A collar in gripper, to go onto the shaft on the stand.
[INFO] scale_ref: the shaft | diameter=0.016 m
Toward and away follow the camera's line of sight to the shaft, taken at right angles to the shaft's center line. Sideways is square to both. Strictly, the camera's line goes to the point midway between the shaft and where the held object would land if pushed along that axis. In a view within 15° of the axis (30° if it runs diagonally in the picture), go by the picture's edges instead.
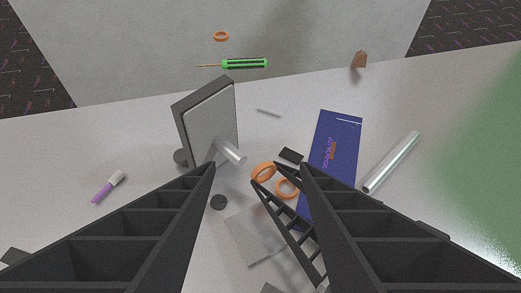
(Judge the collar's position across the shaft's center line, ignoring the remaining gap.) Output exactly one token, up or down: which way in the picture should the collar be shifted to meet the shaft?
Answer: down
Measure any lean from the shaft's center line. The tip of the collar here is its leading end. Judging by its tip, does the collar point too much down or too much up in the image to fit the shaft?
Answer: up
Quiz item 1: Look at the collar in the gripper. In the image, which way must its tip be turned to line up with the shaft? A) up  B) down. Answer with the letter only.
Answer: B
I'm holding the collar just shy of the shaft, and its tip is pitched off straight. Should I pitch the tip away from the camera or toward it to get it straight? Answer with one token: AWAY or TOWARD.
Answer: TOWARD
